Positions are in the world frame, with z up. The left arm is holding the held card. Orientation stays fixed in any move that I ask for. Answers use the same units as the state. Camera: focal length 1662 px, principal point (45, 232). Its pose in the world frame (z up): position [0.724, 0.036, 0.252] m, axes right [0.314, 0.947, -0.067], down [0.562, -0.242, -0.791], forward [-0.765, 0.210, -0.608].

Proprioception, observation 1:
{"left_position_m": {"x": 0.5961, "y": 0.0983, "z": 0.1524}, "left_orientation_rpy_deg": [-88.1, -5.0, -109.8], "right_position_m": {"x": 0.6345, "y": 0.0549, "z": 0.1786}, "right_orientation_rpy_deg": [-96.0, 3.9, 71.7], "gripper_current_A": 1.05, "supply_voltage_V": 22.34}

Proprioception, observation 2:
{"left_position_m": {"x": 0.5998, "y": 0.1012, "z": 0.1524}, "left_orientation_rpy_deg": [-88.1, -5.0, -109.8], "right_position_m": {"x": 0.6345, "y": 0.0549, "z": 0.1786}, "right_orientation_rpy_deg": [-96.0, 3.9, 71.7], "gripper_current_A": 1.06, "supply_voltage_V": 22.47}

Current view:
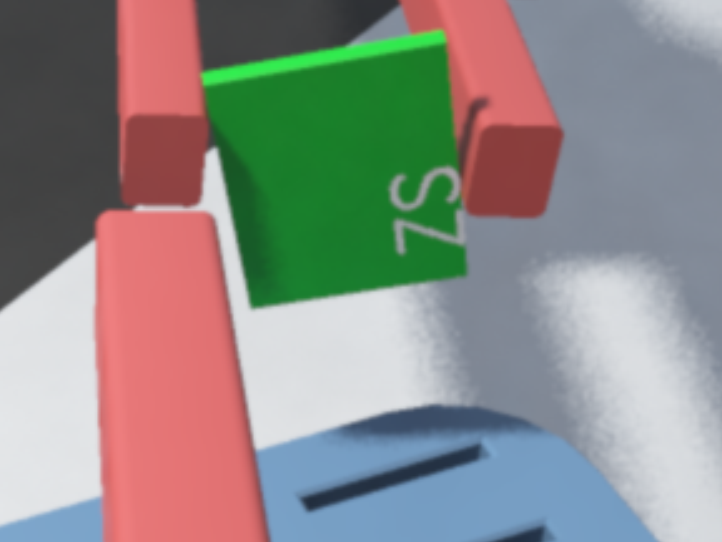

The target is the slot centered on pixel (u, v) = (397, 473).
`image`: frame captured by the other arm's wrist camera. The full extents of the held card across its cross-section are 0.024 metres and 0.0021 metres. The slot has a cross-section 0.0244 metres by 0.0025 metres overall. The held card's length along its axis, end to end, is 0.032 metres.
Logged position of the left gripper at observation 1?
{"x": 0.5961, "y": 0.0983, "z": 0.1524}
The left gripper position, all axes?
{"x": 0.5998, "y": 0.1012, "z": 0.1524}
